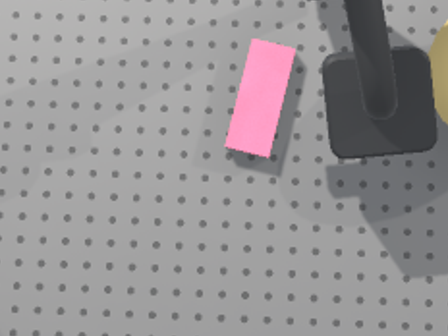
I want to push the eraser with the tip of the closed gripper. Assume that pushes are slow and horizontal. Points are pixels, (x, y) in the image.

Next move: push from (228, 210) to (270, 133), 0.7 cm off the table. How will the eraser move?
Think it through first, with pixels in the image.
In the image, it goes mostly up.
The center of mass is at (260, 98).
The push's line passes right of the center of mass.
Pushing up, right of the center of mass, turns it counterclockwise.
Answer: It slides, and turns counterclockwise by about 20° (seen from above).
